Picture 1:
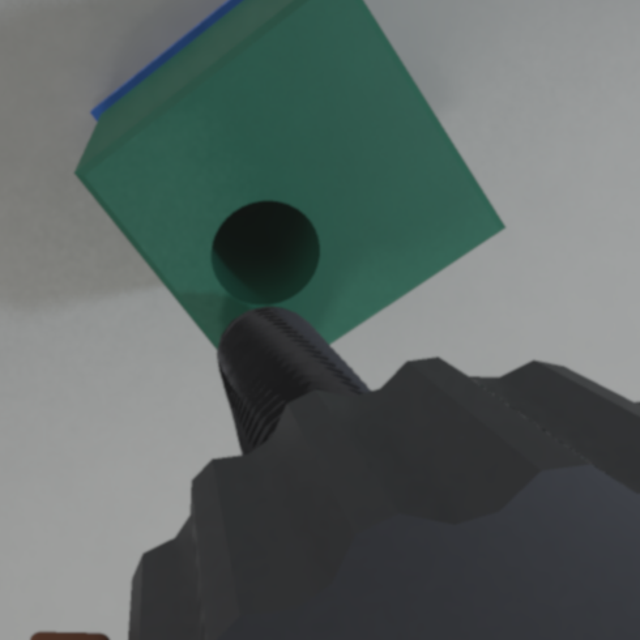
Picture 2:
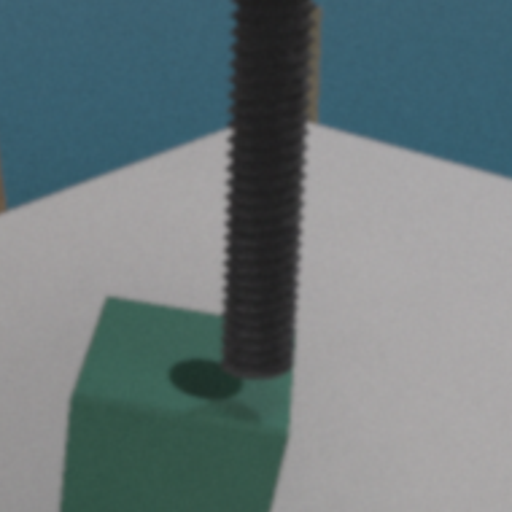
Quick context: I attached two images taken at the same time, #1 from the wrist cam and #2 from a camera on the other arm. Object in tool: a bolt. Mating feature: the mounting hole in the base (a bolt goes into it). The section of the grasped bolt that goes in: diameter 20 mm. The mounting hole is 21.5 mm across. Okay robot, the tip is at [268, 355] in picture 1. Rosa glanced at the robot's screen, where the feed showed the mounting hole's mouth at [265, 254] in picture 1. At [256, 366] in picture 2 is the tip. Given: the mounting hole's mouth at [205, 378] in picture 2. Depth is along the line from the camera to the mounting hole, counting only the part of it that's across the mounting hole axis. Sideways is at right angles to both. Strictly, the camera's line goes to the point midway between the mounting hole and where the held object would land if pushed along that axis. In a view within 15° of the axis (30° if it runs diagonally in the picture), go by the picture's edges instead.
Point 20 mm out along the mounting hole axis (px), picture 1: [279, 287]
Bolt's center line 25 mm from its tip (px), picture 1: [288, 391]
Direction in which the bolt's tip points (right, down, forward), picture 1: [0.00, -0.20, 0.98]
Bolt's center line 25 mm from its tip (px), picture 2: [261, 274]
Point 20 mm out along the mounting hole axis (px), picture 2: [217, 314]
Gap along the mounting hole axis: 12.4 mm
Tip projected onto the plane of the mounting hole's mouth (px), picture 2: [248, 405]
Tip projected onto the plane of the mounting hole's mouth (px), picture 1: [260, 330]

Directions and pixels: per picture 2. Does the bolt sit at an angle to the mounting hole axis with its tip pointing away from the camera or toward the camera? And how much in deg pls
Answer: 6° toward

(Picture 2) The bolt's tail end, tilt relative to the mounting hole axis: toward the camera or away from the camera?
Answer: Away

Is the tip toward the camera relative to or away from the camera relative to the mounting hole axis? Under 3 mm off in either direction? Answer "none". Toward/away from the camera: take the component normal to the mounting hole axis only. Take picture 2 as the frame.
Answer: Toward

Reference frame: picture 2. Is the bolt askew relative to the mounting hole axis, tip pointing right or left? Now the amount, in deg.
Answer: 9° right

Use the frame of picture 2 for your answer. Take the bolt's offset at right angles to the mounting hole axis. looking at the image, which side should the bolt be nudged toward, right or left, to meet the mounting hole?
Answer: left

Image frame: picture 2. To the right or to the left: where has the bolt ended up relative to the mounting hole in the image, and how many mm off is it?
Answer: To the right, 13.0 mm
